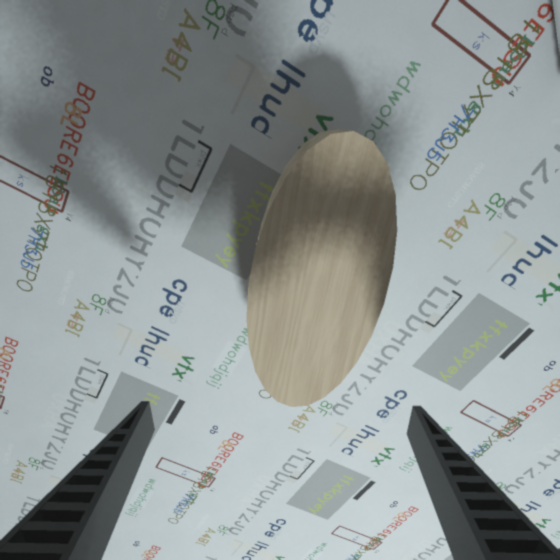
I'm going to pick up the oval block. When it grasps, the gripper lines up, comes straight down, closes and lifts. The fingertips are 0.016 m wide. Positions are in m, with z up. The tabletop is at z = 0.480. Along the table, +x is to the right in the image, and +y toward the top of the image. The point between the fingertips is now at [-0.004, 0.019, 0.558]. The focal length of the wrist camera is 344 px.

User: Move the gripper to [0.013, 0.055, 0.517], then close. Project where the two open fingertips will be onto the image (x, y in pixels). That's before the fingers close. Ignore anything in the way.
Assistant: [206, 292] and [428, 295]

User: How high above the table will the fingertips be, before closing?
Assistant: 0.037 m

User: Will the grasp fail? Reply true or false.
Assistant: false

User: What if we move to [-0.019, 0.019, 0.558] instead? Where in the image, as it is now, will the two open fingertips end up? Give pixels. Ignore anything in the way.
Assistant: [114, 415] and [371, 419]

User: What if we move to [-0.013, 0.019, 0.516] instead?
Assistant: [163, 353] and [365, 356]
